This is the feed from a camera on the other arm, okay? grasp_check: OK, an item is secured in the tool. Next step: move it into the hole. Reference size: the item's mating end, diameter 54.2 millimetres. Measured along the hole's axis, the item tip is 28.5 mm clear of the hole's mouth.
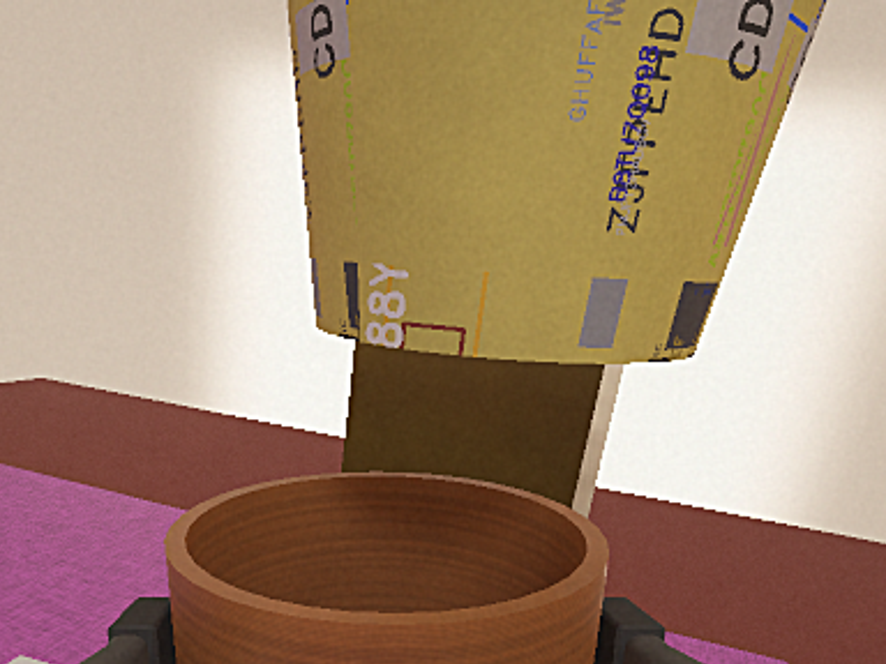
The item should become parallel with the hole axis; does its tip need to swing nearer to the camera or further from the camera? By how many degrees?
Nearer, 1.2°

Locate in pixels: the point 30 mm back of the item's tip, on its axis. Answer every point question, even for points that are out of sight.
(528, 98)

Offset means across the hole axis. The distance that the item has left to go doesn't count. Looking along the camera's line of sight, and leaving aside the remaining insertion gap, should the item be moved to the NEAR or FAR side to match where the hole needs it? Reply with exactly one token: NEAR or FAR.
NEAR

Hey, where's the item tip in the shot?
(497, 334)

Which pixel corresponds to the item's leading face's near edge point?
(512, 359)

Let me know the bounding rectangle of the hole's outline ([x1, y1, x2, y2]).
[185, 476, 586, 612]

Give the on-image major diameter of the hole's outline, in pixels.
401 px

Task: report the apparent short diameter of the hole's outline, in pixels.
136 px

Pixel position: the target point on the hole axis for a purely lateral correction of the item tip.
(387, 338)

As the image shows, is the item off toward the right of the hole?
Yes

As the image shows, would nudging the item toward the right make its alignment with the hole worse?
Yes

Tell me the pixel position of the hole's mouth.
(383, 527)

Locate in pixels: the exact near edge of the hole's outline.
(362, 612)

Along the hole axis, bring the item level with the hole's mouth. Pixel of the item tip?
(484, 516)

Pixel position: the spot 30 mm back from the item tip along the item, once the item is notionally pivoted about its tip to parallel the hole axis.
(515, 99)

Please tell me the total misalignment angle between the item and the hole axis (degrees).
3.3°
